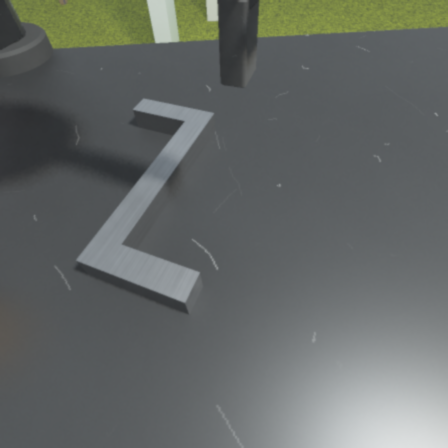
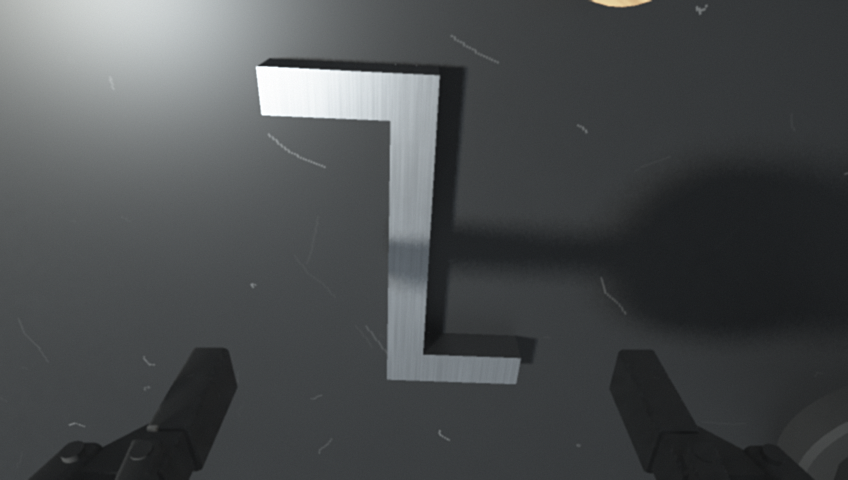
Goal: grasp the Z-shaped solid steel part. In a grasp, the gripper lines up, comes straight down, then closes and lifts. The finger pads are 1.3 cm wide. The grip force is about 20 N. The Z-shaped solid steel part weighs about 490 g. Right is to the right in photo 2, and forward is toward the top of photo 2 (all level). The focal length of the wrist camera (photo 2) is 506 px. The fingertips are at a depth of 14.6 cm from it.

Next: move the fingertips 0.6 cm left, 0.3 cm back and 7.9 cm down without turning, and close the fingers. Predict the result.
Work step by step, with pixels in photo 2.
Open fingertips: [282, 241] and [538, 242]
Their height above the table: 0.7 cm
Way in: clear.
The fingers overlap it by 0.9 cm from their tips.
Width at the pads: 1.6 cm
Once gripped, the pads press on it head-on.
Weight: about 490 g
Center of mass: [409, 243], 0.1 cm horizontally from the middle of where it's gripped
The pads can hold that.
Answer: It's held firmly, and lifts cleanly.
